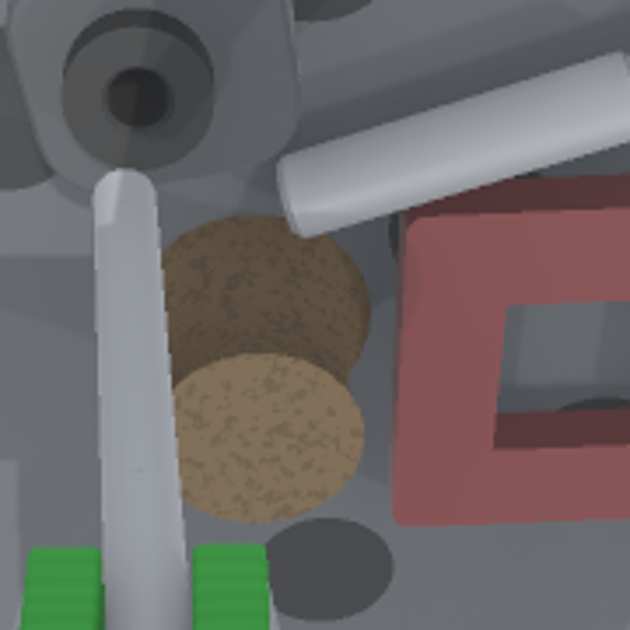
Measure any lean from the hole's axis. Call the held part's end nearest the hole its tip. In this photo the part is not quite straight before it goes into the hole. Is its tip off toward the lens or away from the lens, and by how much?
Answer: Away from the lens, 3°
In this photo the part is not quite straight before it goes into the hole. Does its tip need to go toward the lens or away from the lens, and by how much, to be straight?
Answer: Toward the lens, 3°
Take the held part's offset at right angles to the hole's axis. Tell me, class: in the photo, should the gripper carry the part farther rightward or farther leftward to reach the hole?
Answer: It should carry it farther rightward.
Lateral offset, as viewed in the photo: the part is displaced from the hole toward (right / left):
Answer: Left
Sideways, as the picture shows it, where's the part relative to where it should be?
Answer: Too far left
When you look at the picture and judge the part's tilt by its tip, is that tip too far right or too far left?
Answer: The tip is too far left.
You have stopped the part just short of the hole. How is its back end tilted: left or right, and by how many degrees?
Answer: Right, 3°
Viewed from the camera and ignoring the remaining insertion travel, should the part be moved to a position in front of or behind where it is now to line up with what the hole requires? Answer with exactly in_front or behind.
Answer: in_front
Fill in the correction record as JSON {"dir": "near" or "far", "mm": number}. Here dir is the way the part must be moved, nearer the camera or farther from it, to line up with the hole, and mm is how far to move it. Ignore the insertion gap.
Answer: {"dir": "near", "mm": 7.9}
